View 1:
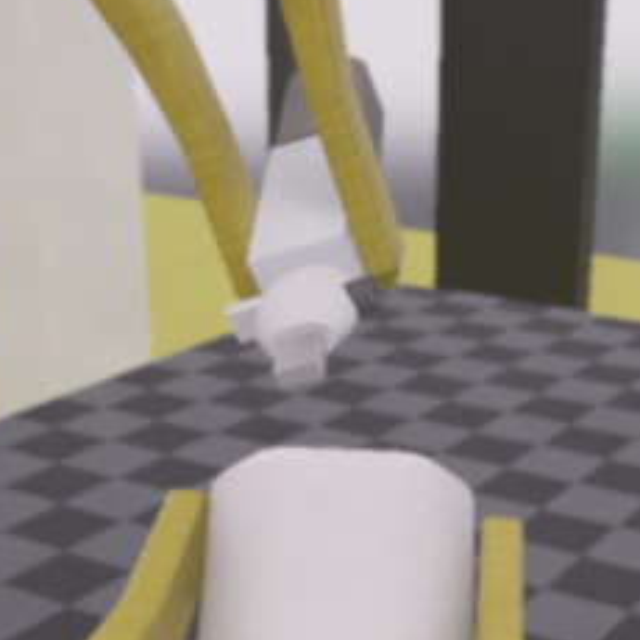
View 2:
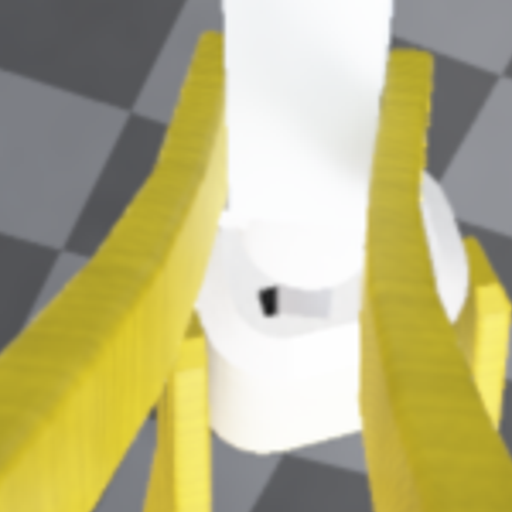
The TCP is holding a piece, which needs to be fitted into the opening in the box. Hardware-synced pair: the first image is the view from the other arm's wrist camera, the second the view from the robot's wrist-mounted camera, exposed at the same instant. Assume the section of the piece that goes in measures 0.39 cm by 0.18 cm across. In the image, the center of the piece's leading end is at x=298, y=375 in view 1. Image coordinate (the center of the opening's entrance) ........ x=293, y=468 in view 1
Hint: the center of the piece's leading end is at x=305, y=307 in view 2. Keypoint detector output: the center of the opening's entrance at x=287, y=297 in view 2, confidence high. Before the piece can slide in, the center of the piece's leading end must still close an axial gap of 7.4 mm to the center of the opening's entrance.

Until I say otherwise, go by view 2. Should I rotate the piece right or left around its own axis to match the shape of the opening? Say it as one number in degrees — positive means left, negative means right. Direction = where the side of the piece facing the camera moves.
-23

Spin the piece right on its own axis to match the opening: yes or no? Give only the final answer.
Yes

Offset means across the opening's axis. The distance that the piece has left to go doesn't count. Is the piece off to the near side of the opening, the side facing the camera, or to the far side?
near

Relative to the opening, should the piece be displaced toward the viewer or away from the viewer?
Away from the viewer

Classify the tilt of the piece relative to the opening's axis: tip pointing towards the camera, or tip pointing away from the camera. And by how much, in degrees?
Towards, 19°

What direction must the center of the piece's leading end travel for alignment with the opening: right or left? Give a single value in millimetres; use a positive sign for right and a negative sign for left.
-1.5

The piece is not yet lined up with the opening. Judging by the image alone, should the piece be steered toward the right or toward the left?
Toward the left

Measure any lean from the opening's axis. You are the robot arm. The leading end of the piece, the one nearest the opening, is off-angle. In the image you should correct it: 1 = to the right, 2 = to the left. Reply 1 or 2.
2

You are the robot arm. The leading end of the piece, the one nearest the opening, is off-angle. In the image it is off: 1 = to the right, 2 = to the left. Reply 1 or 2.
1
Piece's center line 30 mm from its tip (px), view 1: x=322, y=203
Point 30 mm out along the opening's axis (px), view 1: x=307, y=194
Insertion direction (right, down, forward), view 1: [0.00, 0.87, -0.49]
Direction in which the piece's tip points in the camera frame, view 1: [-0.02, 0.64, -0.77]
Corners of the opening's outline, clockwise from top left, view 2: x=255, y=290, x=311, y=276, x=319, y=304, x=263, y=318
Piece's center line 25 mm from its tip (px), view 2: x=310, y=70
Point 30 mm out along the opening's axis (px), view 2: x=316, y=161
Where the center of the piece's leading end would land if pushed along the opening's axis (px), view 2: x=299, y=333
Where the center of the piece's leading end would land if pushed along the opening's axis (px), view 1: x=294, y=450

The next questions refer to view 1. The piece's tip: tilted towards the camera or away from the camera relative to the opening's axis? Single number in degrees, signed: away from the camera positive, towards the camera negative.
-20

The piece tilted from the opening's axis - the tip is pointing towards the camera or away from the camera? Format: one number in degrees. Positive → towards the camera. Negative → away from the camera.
+20
